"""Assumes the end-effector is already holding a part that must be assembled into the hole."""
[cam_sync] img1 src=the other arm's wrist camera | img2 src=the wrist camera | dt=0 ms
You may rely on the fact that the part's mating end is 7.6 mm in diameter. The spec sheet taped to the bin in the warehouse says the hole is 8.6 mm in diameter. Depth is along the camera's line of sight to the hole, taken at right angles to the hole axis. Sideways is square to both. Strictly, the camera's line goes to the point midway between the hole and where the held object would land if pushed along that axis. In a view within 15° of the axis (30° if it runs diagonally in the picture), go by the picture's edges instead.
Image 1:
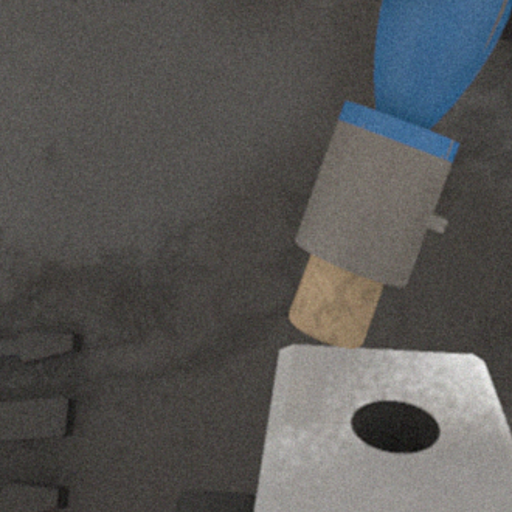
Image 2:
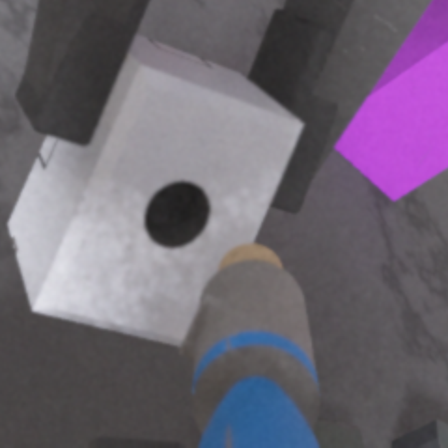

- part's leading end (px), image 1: (324, 331)
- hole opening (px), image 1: (395, 425)
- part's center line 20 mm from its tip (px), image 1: (396, 136)
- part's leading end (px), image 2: (250, 271)
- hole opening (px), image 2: (177, 214)
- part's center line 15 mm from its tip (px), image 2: (253, 357)
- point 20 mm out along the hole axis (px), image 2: (237, 300)
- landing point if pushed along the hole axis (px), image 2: (224, 237)
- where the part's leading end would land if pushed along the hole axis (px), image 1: (320, 414)
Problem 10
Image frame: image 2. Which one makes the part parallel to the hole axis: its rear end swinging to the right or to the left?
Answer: right
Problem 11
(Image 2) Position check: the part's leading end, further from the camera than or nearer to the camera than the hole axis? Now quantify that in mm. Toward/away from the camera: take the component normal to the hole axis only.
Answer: further, 6.7 mm
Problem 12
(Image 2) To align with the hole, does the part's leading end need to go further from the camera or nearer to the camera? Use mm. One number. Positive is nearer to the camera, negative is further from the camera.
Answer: +6.7
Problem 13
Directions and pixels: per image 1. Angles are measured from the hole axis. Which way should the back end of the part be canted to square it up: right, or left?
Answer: It should be canted left.
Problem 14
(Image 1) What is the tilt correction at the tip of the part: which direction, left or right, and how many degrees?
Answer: Right, 16.9°
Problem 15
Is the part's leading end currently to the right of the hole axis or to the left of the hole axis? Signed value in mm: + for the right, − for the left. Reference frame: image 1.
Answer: -7.3
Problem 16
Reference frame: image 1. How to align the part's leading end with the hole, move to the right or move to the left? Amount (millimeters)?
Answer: right, 7.3 mm
